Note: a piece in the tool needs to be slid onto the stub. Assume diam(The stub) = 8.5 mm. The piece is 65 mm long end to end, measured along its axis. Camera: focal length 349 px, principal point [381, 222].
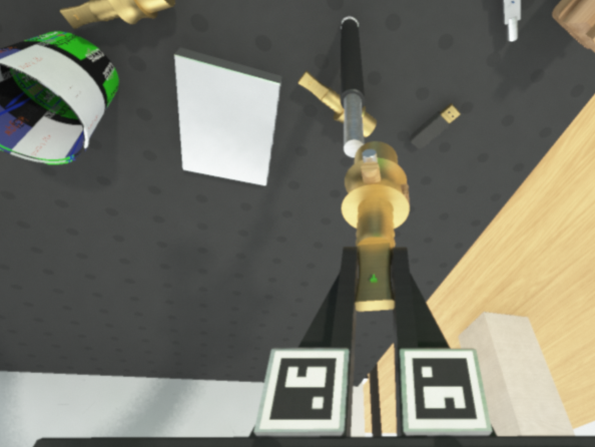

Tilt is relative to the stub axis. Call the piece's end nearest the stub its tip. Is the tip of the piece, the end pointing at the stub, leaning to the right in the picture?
Yes
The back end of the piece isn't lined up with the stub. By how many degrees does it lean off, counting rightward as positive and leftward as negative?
-4°
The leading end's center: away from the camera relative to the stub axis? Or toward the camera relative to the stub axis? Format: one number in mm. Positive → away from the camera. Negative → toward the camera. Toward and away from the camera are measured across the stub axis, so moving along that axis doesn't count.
0.7
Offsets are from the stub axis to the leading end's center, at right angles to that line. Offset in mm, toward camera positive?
-0.7 mm
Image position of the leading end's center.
[375, 159]
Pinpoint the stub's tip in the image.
[354, 148]
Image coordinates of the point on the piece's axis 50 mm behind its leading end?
[375, 260]
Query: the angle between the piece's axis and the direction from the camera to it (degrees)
37 deg
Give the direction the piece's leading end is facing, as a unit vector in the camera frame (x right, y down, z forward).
[-0.01, -0.73, 0.68]
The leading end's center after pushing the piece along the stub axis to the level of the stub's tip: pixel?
[374, 149]
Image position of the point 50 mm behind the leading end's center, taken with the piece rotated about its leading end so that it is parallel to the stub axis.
[386, 259]
